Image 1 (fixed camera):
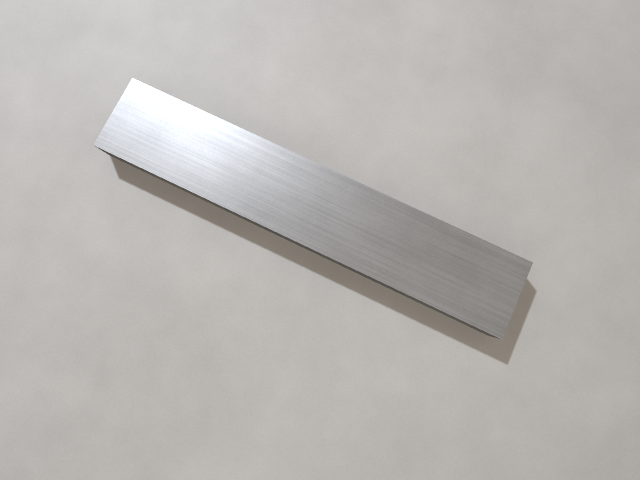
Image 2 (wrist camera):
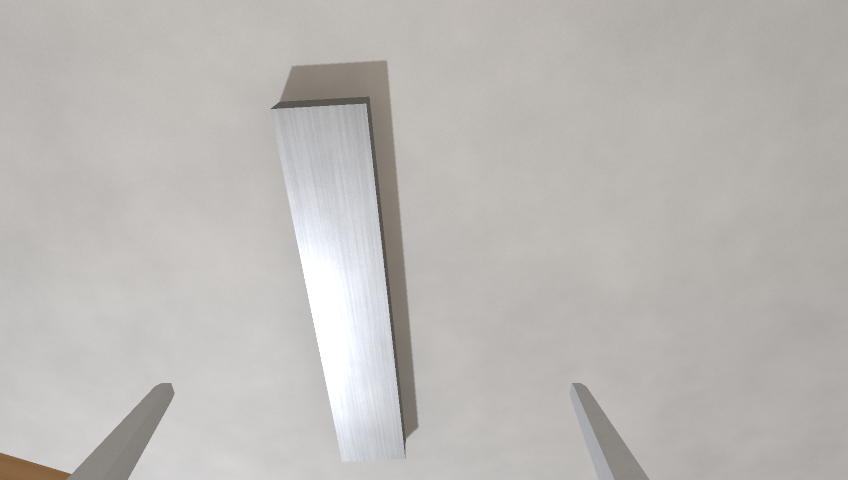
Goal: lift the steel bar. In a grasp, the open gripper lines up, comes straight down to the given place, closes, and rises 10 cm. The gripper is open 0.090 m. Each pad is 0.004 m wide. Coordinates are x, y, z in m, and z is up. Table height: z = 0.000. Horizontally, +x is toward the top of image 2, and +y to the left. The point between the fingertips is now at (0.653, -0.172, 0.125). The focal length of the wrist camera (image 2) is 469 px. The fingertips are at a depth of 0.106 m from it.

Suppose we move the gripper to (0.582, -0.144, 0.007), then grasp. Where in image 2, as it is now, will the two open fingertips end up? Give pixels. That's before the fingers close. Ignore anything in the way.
(258, 319) and (432, 320)

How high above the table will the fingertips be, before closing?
0.007 m

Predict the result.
It's held firmly, and lifts cleanly.

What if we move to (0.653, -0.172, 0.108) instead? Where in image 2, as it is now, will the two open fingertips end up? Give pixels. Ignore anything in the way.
(202, 340) and (552, 340)
